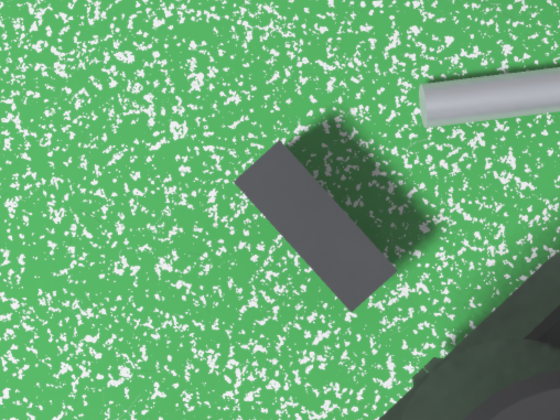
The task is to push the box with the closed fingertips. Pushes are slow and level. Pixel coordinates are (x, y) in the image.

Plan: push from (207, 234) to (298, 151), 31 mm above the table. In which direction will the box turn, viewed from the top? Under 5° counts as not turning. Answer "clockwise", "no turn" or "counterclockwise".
clockwise
